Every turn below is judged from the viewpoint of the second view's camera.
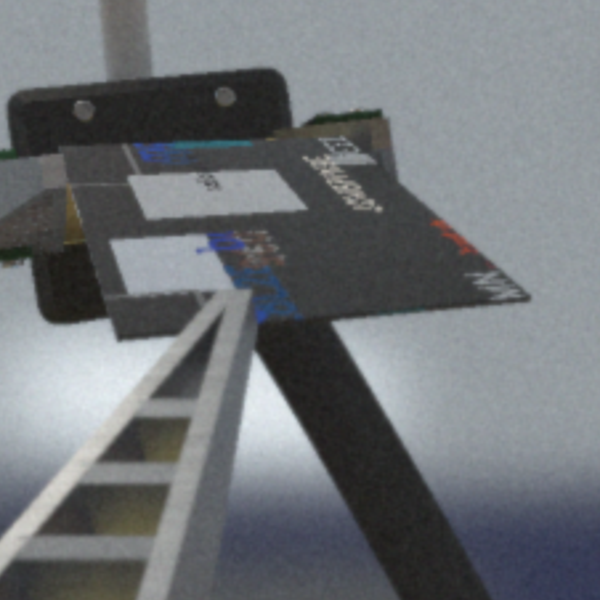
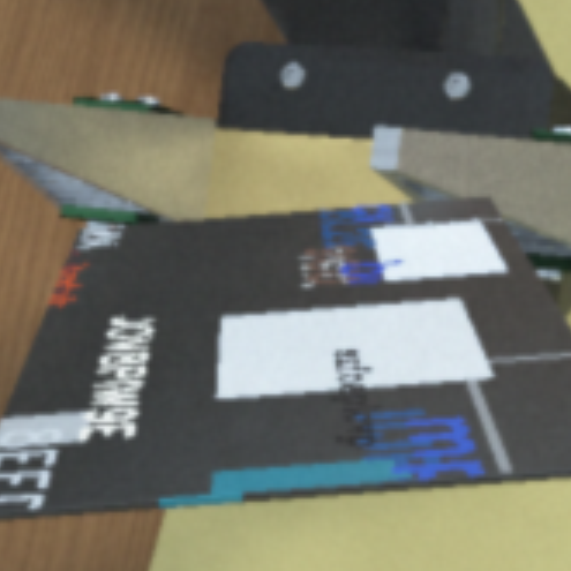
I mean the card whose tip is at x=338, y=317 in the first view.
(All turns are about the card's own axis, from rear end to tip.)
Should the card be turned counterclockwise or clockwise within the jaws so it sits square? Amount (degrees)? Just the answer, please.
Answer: 5° clockwise
